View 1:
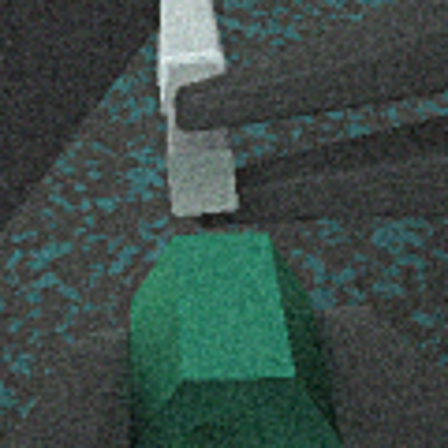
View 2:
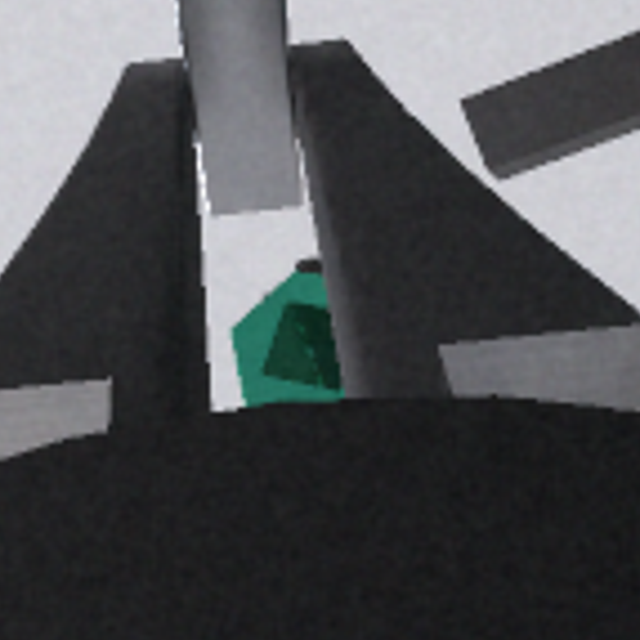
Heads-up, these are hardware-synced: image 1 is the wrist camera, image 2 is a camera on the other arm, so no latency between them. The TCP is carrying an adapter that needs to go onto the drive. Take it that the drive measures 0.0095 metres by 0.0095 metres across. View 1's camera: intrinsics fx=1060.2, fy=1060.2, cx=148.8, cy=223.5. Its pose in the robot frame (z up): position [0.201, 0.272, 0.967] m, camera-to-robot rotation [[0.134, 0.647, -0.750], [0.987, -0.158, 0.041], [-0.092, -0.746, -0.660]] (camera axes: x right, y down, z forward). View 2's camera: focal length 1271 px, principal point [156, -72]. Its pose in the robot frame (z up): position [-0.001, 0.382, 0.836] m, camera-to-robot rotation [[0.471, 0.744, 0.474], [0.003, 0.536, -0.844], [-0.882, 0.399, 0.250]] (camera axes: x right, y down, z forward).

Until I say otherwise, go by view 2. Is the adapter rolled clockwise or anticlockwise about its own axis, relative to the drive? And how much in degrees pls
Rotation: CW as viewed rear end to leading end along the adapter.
25° anticlockwise
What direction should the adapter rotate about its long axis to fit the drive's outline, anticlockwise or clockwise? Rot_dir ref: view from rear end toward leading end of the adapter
Clockwise
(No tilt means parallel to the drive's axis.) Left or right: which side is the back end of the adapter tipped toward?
Right
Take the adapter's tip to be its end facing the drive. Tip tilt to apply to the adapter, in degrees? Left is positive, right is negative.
-11°
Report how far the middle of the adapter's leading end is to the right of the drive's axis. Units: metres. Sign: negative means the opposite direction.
0.005
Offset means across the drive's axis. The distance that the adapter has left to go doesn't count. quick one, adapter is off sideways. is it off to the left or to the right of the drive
to the right
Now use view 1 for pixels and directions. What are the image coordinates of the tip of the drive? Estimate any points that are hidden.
[201, 182]
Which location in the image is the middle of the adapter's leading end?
[220, 298]
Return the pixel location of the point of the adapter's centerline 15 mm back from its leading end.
[229, 379]
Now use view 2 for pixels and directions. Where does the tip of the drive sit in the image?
[251, 174]
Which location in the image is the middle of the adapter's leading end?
[313, 344]
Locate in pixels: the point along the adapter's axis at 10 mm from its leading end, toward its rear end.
[332, 390]
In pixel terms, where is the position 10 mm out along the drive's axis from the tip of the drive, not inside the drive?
[258, 235]
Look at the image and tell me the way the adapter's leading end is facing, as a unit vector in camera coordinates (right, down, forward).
[-0.30, -0.74, -0.60]
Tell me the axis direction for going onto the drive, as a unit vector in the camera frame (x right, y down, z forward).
[-0.13, -0.77, -0.62]
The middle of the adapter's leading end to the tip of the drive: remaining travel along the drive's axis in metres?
0.030 m
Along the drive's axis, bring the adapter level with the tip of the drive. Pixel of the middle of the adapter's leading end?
[299, 176]
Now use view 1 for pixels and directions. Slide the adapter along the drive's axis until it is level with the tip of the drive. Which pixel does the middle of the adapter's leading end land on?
[211, 212]
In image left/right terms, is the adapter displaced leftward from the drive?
No
